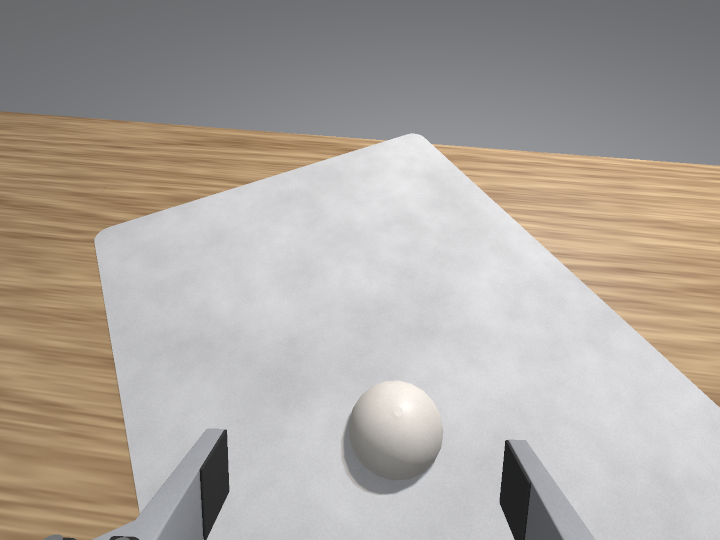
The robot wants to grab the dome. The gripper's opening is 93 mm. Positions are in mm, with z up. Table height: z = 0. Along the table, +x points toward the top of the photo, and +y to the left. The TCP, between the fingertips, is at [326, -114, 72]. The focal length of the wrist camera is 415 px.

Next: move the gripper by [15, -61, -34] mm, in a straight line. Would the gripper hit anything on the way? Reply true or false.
false
